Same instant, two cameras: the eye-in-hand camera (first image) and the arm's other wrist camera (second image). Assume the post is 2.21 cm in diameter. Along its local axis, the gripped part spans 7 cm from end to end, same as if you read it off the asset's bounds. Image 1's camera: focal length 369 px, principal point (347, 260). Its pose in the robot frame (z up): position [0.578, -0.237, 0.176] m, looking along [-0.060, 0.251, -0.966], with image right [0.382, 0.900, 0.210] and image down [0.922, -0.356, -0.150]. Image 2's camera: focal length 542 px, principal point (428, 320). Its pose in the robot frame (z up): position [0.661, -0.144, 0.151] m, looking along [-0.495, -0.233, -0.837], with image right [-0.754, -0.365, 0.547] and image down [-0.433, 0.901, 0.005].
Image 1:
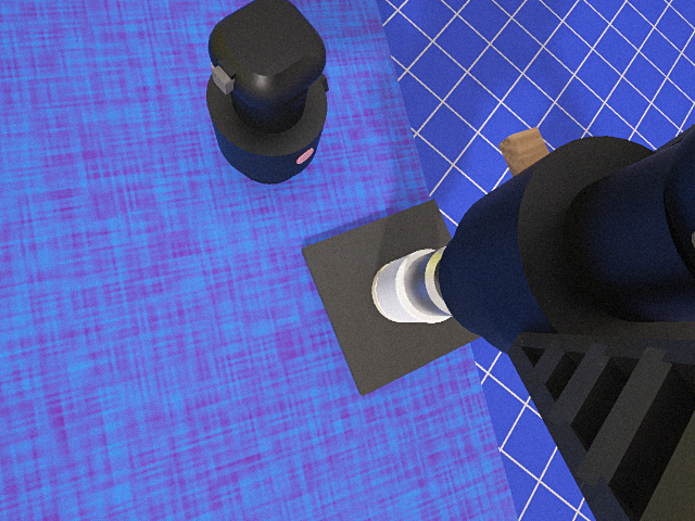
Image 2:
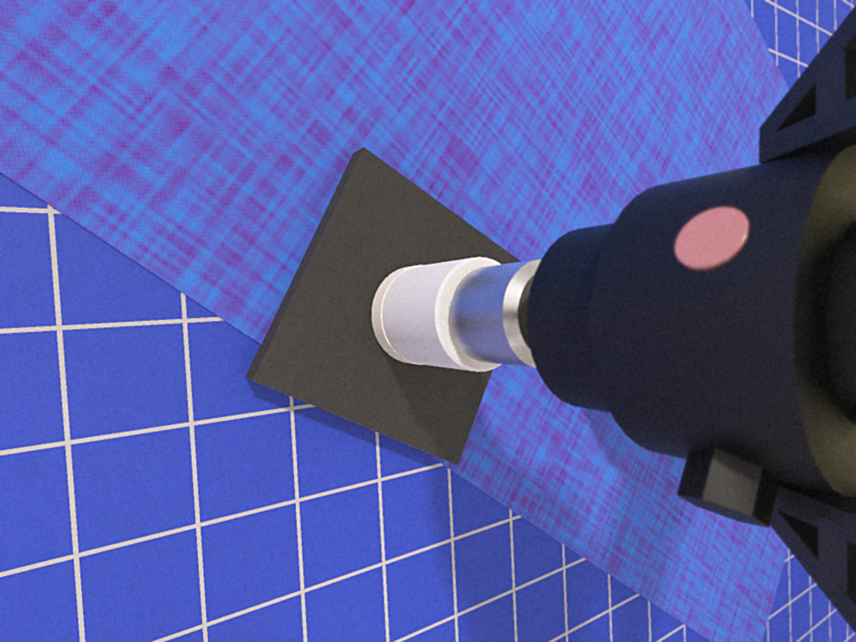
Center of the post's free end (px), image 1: (461, 279)
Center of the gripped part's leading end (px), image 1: (492, 279)
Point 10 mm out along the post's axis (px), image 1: (479, 275)
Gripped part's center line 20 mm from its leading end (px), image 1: (543, 267)
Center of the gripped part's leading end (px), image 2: (588, 317)
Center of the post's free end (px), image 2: (551, 313)
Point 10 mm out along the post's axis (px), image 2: (591, 313)
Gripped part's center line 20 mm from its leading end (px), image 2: (699, 319)
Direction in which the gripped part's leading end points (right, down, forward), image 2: [-0.58, -0.02, 0.81]
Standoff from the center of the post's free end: 11.8 mm
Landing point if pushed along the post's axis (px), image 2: (541, 317)
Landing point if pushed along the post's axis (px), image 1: (469, 283)
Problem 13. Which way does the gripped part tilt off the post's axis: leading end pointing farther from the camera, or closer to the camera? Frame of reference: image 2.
Closer
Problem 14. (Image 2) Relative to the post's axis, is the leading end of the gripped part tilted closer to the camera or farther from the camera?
Closer
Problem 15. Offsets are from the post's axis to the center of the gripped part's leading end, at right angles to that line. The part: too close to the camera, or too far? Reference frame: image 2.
Too close
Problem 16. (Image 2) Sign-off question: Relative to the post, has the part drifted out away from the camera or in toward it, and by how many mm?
In toward the camera, 2.9 mm
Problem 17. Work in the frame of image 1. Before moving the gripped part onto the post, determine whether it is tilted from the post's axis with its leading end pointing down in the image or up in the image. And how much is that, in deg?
2 deg down
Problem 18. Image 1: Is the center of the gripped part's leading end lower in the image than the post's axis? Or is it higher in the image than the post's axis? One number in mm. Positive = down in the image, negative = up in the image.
+1.8
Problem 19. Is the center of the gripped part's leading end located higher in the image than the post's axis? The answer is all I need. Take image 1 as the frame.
No
